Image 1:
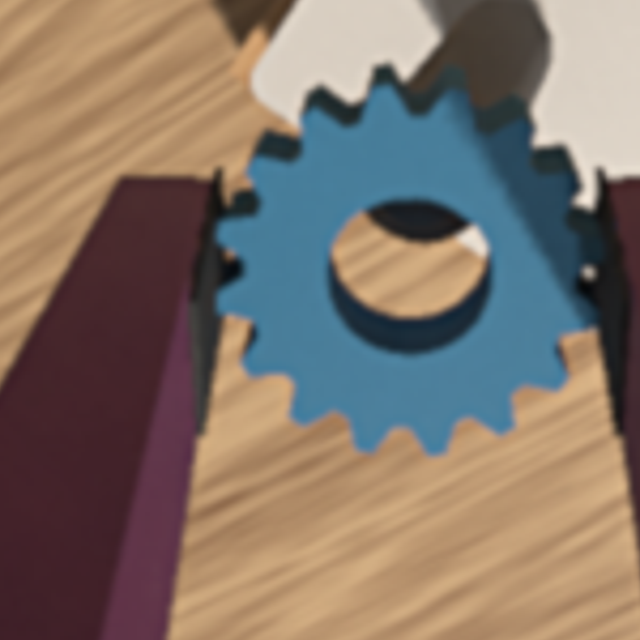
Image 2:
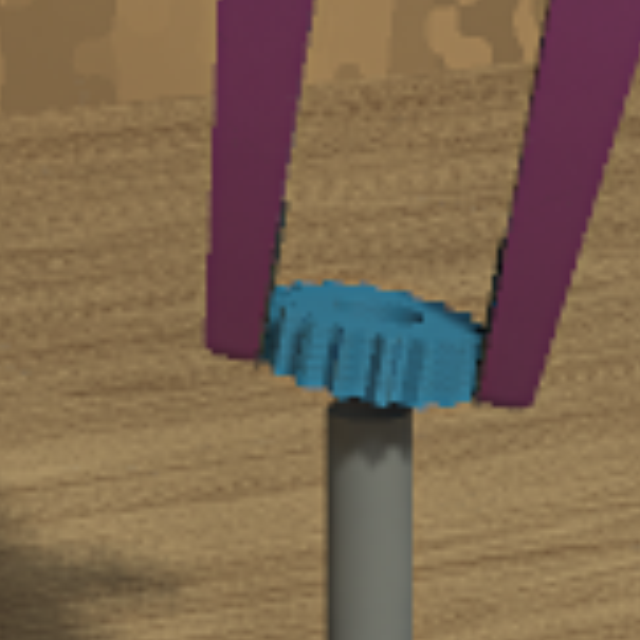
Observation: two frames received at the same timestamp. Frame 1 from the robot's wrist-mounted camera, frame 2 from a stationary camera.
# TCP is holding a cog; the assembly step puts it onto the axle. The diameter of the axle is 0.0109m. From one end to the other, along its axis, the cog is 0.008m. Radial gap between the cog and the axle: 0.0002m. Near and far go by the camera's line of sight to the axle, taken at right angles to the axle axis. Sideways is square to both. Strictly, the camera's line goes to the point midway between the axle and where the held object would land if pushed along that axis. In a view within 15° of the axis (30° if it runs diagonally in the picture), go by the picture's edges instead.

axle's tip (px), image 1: (417, 181)
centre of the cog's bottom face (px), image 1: (409, 241)
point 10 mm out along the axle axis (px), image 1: (393, 217)
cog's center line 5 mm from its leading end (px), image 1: (409, 262)
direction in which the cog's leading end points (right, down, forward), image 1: [0.01, -0.17, 0.98]
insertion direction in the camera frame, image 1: [0.17, -0.17, 0.97]
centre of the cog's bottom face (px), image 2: (367, 375)
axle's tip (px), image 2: (368, 394)
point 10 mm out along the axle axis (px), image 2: (368, 316)
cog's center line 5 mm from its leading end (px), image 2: (374, 337)
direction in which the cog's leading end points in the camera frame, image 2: [-0.14, 0.98, 0.17]
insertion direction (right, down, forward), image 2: [0.02, 0.99, 0.14]
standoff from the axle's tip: 3.3 mm
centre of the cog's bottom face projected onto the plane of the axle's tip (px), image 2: (367, 401)
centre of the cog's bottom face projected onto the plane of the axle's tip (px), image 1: (417, 229)

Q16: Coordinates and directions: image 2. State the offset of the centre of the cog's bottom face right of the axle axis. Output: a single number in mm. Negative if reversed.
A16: -0.1

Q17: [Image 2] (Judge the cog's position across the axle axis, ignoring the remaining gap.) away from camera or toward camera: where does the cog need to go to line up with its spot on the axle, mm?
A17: away from camera, 3.7 mm

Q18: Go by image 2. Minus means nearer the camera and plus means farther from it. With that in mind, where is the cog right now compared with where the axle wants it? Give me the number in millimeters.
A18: -3.7 mm

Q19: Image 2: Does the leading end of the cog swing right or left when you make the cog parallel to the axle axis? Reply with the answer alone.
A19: right
